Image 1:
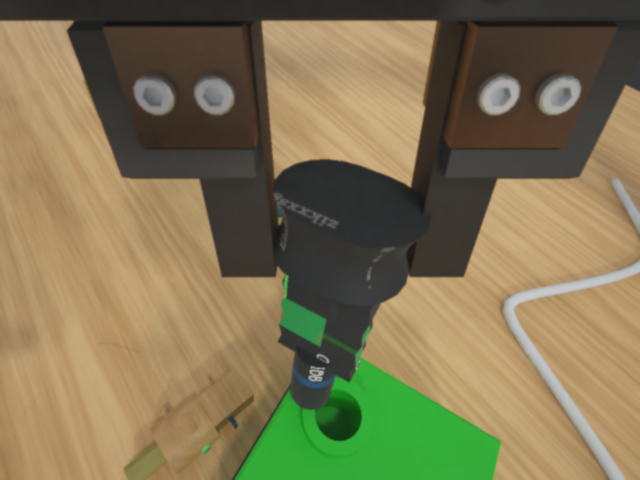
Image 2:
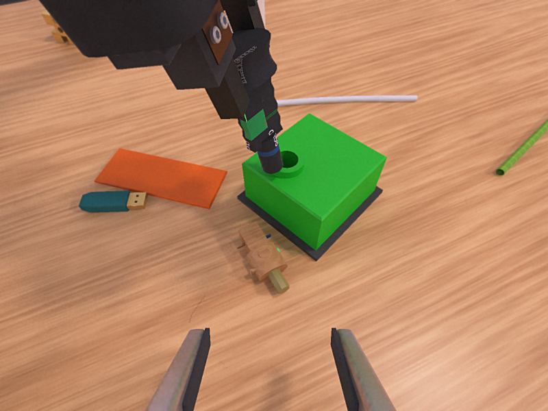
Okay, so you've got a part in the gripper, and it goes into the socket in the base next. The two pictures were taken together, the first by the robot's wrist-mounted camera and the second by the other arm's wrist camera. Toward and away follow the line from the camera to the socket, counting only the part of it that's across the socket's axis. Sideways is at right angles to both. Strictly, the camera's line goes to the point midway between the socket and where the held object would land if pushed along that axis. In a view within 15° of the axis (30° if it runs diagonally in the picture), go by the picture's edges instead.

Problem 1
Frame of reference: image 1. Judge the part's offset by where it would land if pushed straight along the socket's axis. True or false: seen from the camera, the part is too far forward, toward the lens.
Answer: False

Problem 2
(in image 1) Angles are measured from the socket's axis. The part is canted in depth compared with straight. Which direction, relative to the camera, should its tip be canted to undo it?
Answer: Away from the camera

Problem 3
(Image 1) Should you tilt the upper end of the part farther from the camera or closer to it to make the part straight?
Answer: closer

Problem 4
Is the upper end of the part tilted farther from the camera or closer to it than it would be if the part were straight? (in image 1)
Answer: farther

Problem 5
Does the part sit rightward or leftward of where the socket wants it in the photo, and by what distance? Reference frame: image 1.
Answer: Leftward, 11.1 mm
